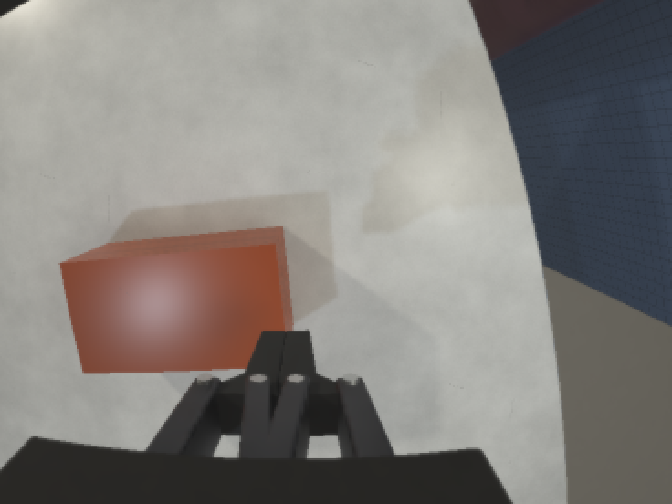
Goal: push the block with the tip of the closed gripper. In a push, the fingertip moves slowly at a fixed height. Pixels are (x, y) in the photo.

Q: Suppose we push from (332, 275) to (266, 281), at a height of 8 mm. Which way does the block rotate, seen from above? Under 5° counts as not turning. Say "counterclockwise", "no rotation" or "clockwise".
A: no rotation

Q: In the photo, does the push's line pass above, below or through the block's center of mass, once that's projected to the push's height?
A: Through it

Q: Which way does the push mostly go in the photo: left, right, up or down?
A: left
